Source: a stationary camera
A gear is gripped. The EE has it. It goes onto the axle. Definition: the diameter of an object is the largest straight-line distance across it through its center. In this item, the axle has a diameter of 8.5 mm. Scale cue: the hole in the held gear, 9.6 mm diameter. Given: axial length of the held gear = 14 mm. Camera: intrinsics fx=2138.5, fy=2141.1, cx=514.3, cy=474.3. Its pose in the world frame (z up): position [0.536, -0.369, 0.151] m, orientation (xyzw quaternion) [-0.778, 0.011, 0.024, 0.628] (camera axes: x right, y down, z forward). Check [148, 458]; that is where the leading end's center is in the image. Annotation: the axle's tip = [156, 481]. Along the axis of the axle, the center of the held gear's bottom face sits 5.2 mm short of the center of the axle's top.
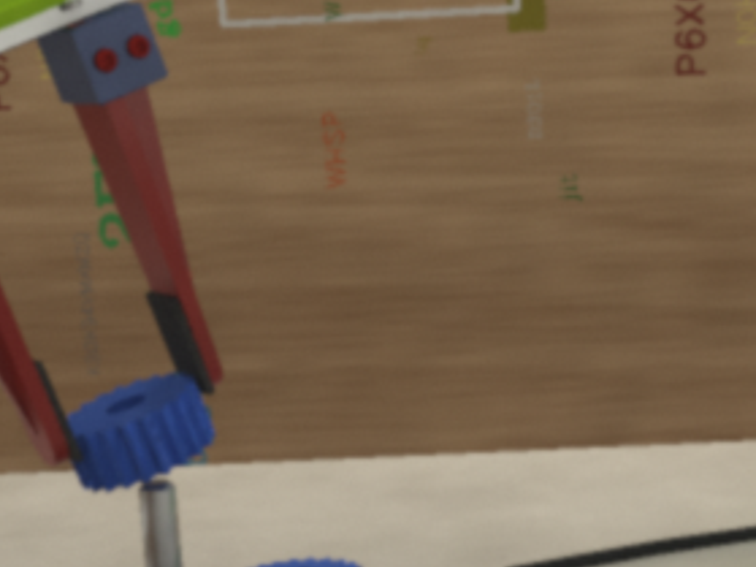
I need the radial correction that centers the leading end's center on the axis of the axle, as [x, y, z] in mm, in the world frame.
[1.7, -1.8, 0.0]

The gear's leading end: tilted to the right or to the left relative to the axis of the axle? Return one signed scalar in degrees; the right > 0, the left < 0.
17

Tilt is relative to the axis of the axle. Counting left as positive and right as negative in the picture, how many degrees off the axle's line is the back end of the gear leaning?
17°

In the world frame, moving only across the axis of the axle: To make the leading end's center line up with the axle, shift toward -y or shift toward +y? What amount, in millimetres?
Can't tell exactly from this view: probably between 5 mm -y and 5 mm +y. A closer look or another angle would help.

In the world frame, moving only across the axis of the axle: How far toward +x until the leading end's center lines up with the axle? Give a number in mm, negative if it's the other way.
2

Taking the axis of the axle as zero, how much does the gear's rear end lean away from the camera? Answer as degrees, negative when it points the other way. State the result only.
-7

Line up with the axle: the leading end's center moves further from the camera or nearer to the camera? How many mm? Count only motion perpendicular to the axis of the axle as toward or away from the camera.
Hard to tell from this view: probably between 10 mm nearer and 4 mm further. I'd look again from closer, or from another side.

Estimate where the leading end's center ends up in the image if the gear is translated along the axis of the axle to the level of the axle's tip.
[150, 480]

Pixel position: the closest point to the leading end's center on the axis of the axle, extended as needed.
[154, 459]
